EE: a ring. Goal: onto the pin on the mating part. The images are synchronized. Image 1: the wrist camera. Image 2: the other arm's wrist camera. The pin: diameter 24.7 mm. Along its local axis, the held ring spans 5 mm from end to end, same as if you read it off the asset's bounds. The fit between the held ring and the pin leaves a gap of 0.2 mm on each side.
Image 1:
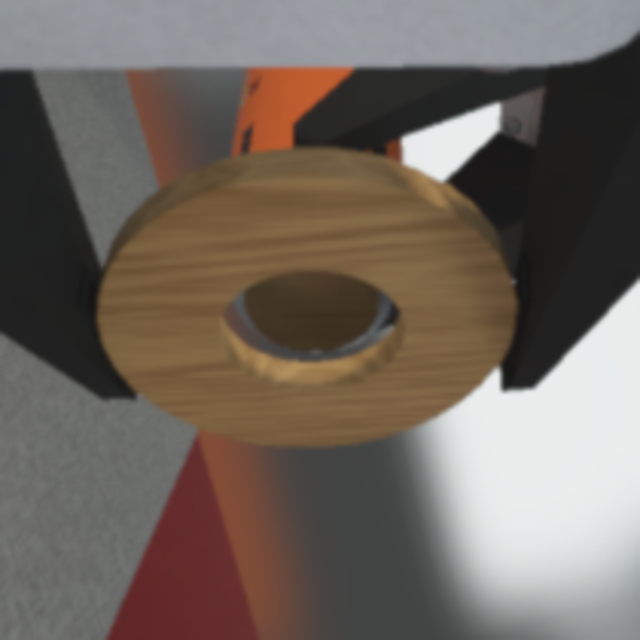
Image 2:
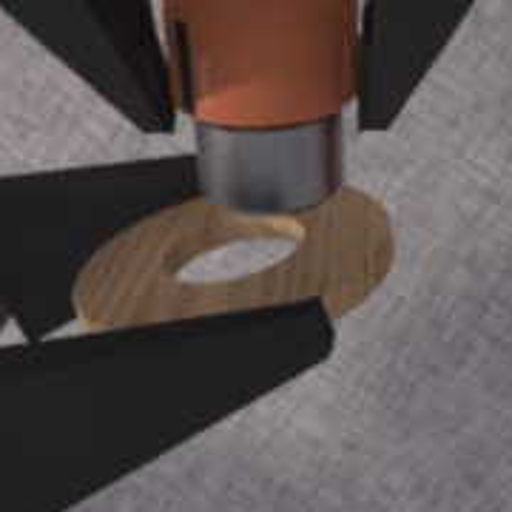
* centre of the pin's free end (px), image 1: x=312, y=302
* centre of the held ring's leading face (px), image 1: x=312, y=306
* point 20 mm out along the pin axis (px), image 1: x=308, y=396
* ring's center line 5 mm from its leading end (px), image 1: x=312, y=334
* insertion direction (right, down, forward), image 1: [-0.05, -0.72, 0.69]
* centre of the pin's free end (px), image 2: x=273, y=190
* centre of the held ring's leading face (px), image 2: x=232, y=245
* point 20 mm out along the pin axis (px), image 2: x=281, y=291
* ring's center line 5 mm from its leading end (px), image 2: x=239, y=271
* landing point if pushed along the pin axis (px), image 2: x=228, y=193
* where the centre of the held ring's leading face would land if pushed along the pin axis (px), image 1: x=314, y=261

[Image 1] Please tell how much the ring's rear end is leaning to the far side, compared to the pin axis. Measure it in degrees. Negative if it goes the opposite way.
8

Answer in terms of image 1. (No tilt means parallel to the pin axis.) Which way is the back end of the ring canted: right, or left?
It's canted right.

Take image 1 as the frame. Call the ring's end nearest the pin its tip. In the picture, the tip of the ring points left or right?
left

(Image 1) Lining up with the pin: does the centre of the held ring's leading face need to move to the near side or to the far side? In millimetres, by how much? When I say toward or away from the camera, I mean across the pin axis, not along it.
far side, 7.8 mm

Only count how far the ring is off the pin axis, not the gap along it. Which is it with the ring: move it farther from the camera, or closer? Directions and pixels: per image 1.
Move it farther from the camera, 7.8 mm.

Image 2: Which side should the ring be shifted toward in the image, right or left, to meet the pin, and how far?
Right, 7.8 mm

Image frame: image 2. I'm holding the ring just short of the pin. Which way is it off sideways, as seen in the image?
Left.
